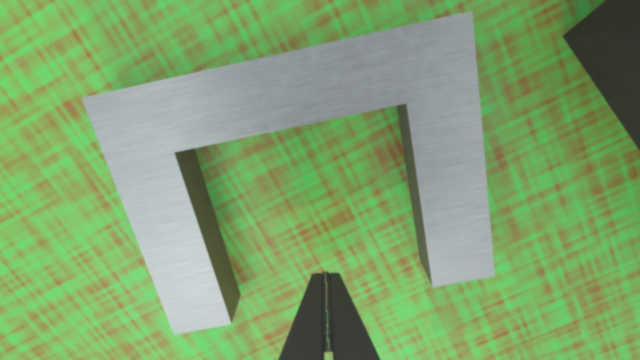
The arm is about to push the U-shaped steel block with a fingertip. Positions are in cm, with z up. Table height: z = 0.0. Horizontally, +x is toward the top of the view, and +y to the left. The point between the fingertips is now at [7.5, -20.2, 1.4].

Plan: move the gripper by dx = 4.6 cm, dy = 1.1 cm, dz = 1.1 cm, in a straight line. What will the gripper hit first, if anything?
Nothing
